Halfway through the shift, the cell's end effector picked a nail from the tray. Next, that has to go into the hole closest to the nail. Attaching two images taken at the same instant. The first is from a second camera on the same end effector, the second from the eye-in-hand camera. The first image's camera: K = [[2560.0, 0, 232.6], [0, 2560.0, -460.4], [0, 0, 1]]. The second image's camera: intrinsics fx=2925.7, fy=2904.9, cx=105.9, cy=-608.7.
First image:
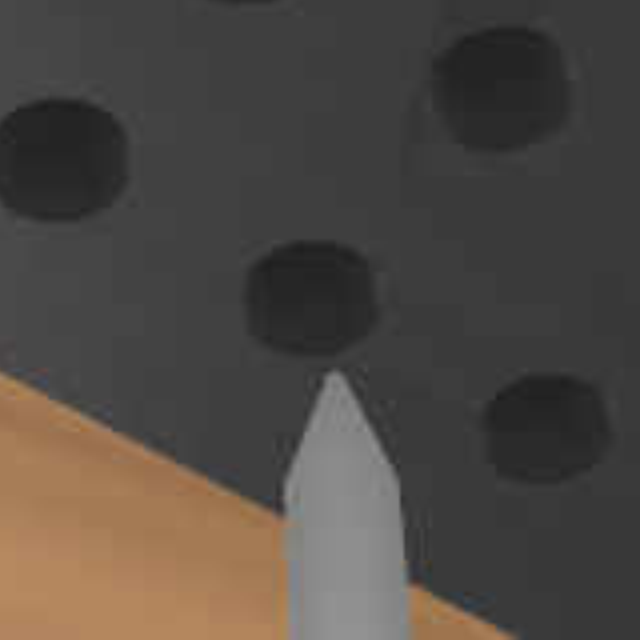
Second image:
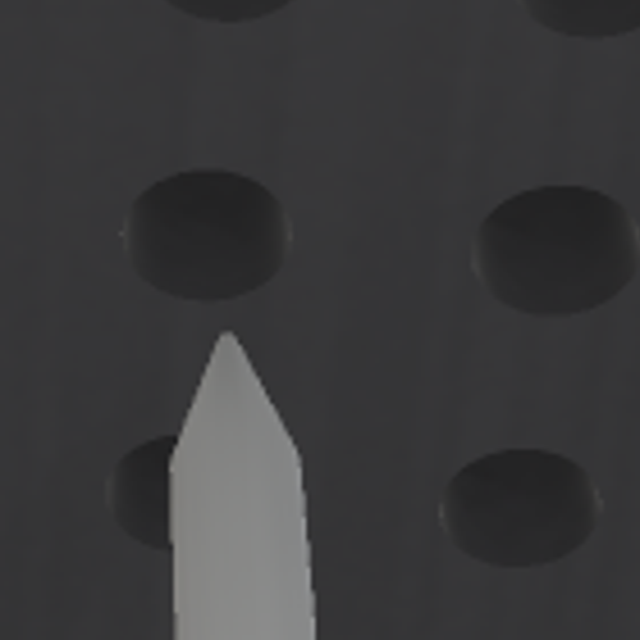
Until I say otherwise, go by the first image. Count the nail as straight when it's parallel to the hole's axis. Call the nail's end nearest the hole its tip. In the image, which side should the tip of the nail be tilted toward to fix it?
Left

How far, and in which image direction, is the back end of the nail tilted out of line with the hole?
3° to the left

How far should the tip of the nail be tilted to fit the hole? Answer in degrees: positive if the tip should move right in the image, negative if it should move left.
-3°

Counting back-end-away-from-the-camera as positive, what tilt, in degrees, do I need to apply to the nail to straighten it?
3 degrees

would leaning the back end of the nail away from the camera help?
yes

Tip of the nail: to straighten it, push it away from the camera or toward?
Toward
